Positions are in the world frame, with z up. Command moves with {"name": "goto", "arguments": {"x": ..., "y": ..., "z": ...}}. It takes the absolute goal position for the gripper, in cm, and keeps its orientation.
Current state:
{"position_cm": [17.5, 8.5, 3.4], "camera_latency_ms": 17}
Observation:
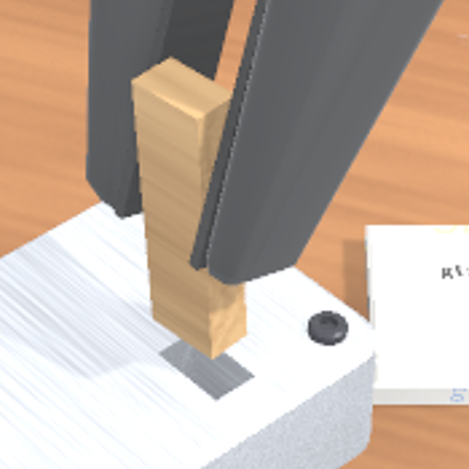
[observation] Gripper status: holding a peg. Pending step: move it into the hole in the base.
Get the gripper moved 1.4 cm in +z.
{"name": "goto", "arguments": {"x": 17.5, "y": 8.5, "z": 4.8}}
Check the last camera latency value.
17 ms
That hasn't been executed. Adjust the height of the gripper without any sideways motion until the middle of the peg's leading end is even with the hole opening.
{"name": "goto", "arguments": {"x": 17.5, "y": 8.5, "z": 3.0}}
